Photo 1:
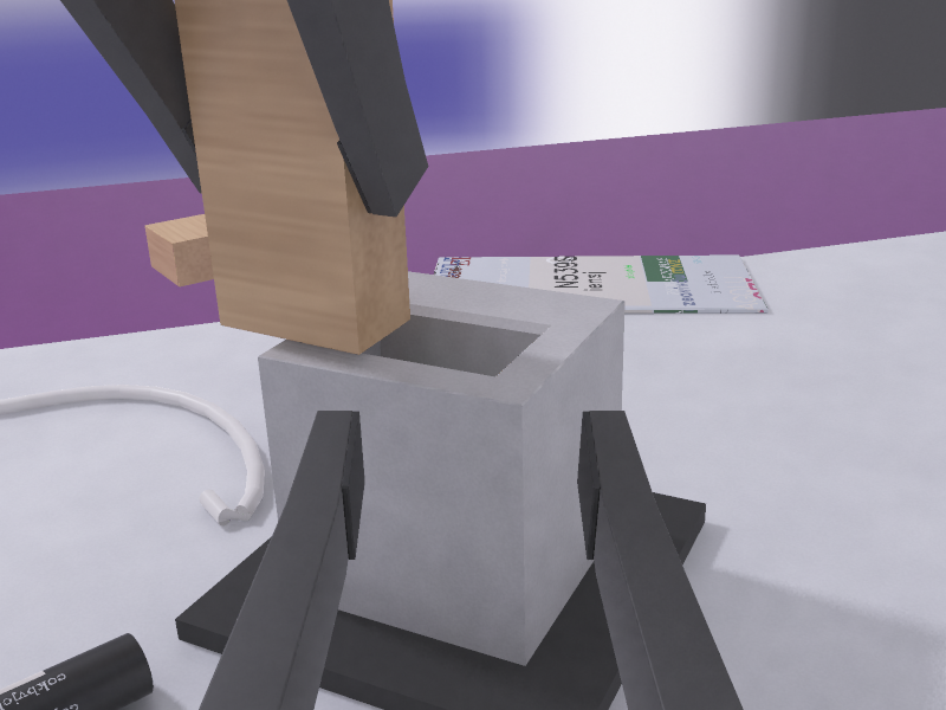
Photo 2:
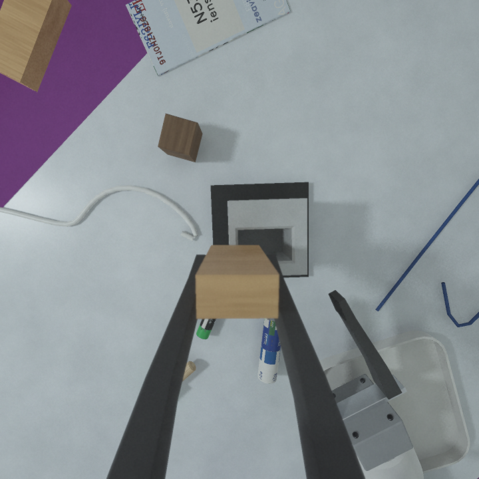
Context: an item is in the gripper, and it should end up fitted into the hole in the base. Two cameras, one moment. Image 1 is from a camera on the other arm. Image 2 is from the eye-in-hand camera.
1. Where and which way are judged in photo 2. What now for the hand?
Move the item 24.4 mm to the right and 9.7 mm toward the top of the picture. Then push it straight in.
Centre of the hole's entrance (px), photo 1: [429, 334]
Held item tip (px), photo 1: [315, 322]
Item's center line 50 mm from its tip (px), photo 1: [293, 102]
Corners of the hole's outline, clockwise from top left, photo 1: [315, 341], [377, 302], [541, 327], [491, 371]
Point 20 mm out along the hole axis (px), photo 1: [425, 249]
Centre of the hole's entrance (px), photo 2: [265, 245]
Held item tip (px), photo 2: [235, 258]
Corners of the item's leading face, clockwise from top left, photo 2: [211, 245], [258, 245], [258, 270], [211, 270]
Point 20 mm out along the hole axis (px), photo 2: [268, 249]
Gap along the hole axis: 2.3 mm
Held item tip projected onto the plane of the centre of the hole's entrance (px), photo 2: [235, 257]
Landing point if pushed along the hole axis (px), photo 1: [316, 332]
